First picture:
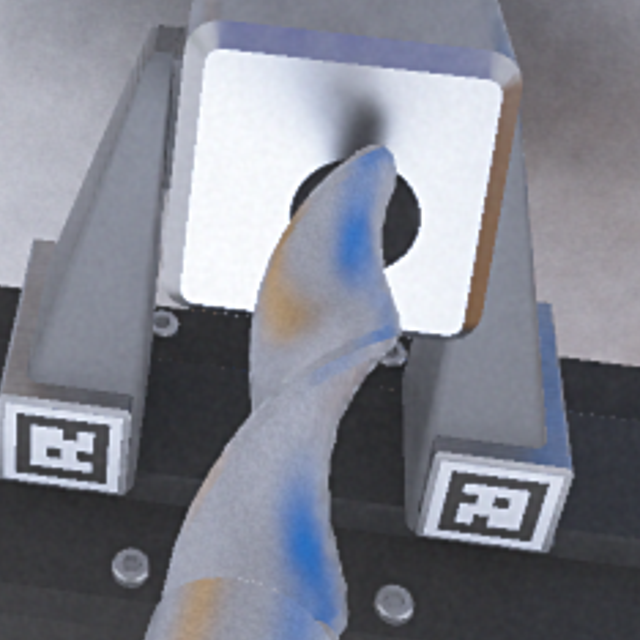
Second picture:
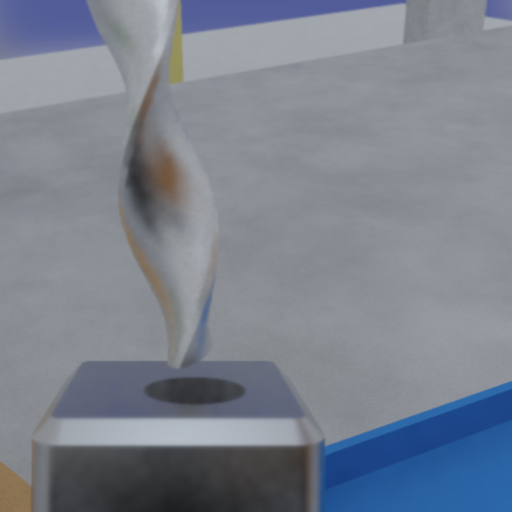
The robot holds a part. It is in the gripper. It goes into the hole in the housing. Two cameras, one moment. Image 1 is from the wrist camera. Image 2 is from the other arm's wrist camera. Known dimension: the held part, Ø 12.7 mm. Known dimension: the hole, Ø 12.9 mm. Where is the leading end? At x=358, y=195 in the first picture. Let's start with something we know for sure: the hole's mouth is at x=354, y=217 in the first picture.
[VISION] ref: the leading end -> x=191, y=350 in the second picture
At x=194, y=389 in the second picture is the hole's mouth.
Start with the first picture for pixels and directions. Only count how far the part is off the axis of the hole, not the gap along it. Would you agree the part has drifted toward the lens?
Yes
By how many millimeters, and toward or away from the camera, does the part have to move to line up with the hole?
4.5 mm away from the camera.
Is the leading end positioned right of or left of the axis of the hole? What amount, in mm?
0.5 mm right
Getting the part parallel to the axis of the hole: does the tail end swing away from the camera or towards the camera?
Towards
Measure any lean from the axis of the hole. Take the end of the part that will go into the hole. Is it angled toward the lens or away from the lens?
Toward the lens
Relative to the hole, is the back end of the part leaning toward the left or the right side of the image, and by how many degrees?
Toward the left side, 10.2 degrees
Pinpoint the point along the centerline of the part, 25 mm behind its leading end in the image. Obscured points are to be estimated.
x=316, y=362
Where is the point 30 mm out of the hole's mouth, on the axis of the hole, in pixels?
x=367, y=399
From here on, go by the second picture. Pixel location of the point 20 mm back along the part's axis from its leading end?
x=166, y=202
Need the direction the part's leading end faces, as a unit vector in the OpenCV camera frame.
[0.16, 0.98, 0.09]
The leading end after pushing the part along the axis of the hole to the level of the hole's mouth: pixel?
x=191, y=380
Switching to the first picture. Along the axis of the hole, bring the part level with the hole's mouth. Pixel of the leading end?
x=357, y=176
